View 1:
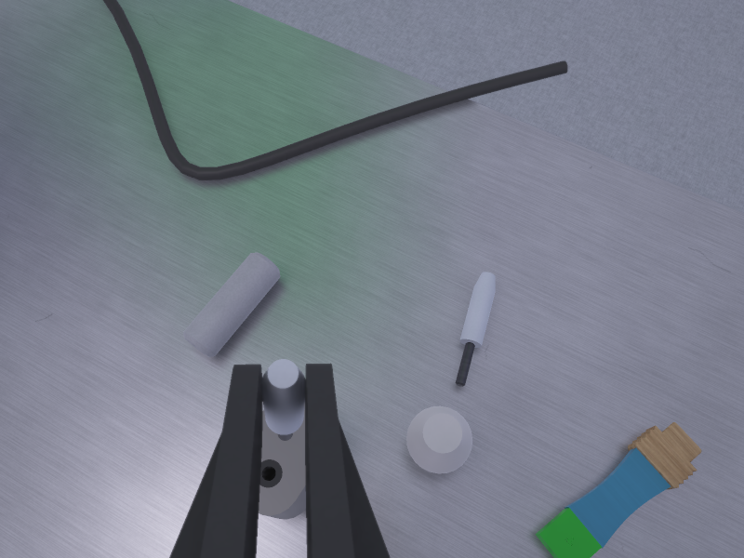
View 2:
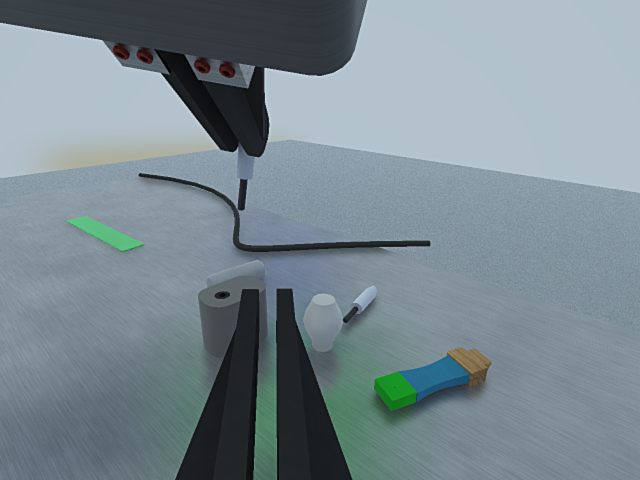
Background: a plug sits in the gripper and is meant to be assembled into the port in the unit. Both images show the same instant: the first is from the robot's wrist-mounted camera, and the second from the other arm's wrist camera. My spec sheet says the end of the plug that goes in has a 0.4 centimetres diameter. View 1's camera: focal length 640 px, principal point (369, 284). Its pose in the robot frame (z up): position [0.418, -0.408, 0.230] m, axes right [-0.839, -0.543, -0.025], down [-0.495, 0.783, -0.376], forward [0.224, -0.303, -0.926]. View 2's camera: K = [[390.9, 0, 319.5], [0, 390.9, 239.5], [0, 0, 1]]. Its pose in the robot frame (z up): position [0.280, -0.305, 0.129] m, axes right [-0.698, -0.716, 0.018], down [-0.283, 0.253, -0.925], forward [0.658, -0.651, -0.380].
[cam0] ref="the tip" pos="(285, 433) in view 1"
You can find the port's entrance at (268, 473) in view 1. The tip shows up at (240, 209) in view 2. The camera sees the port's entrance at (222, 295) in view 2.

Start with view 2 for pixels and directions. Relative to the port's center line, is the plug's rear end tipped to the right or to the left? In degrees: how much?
Right, 9°

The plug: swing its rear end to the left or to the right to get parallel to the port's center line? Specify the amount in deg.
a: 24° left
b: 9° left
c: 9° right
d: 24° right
b

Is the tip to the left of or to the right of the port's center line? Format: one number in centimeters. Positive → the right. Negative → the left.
+1.38

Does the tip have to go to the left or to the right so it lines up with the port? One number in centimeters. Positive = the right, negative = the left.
-1.38
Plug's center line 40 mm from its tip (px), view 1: (283, 388)
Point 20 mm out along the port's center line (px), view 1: (257, 466)
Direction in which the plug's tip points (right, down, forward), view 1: [-0.11, 0.44, 0.89]
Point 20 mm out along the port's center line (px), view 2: (219, 264)
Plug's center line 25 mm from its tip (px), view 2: (245, 164)
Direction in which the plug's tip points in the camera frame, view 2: [-0.16, 0.93, 0.34]
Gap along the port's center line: 5.24 cm
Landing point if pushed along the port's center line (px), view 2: (246, 293)
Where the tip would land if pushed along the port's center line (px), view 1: (308, 458)

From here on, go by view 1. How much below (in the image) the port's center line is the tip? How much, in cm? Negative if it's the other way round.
-0.48

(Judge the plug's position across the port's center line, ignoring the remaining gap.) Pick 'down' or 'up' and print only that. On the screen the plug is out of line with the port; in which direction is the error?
up
